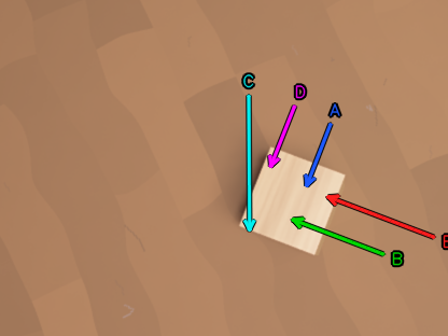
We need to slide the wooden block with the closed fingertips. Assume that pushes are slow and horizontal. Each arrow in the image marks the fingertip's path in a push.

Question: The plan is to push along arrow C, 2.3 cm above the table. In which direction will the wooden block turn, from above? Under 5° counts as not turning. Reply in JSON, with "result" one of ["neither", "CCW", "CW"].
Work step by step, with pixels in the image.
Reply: The push goes from (248, 96) to (249, 229).
In the image, it goes mostly down.
The center of mass is at (296, 205).
The push's line passes left of the center of mass.
Pushing down, left of the center of mass, turns it counterclockwise.
Answer: {"result": "CCW"}
